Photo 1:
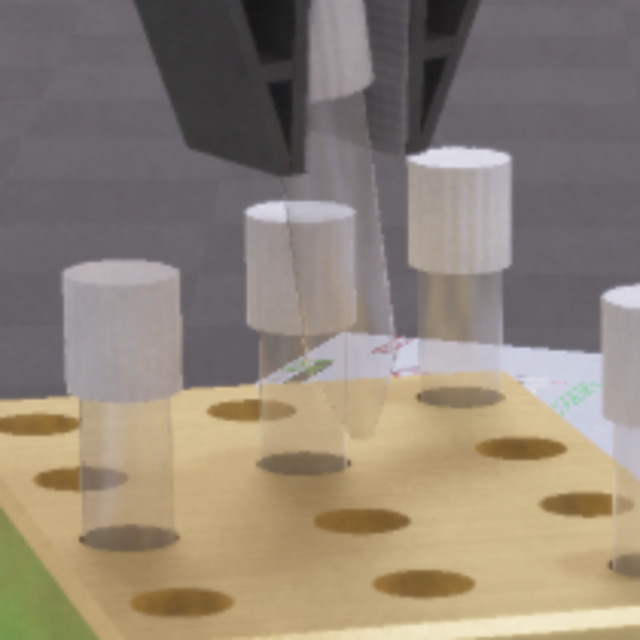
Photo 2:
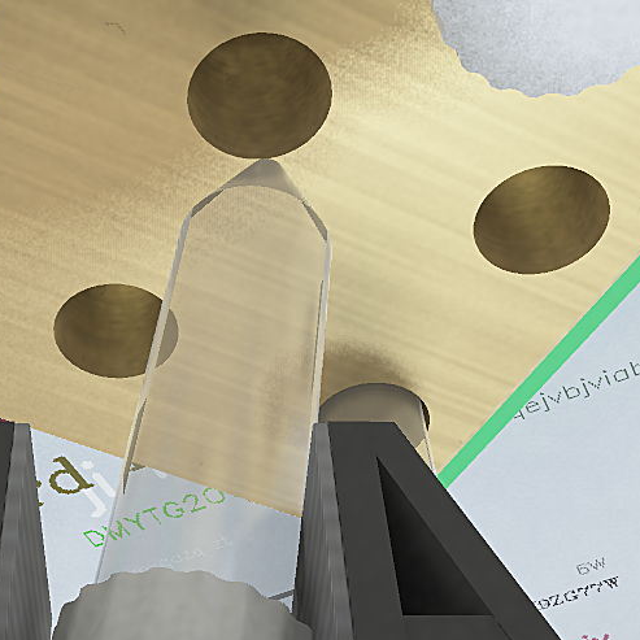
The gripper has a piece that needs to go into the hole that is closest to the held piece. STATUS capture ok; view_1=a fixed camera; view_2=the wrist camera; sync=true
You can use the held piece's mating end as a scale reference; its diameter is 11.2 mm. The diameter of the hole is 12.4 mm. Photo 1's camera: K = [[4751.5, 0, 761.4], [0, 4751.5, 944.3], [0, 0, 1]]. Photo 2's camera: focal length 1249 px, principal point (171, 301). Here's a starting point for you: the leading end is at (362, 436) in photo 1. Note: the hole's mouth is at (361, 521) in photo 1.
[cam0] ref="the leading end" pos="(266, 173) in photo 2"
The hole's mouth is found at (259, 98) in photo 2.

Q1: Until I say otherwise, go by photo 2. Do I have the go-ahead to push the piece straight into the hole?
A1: No. Tilt the piece's back end 8 degrees right, pivoting on its leading end. Then slide it straight in.
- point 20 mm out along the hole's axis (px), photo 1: (359, 364)
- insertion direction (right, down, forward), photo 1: [-0.02, 0.94, 0.35]
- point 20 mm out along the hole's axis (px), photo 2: (274, 238)
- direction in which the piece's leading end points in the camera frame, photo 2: [0.15, -0.63, 0.76]
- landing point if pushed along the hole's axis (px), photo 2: (259, 102)
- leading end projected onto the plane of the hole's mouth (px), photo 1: (363, 521)
